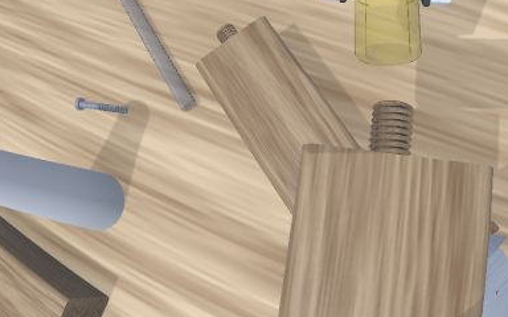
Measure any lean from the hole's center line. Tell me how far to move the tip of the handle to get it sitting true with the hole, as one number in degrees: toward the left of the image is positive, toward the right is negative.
6°
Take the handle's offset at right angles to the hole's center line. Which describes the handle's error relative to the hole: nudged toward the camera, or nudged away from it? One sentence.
It's nudged toward the camera.
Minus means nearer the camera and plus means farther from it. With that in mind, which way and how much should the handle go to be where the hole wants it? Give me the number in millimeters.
+3.0 mm
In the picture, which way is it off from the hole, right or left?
right
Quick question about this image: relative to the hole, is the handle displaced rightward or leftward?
It's displaced rightward.
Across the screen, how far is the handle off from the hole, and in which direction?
0.8 mm to the right
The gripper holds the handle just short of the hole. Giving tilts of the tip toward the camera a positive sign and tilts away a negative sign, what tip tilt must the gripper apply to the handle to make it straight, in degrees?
+5°
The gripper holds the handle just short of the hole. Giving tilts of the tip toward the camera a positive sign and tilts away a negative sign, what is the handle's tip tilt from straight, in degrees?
-5°
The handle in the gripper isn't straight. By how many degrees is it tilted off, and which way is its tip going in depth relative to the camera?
5°, tip away from the camera
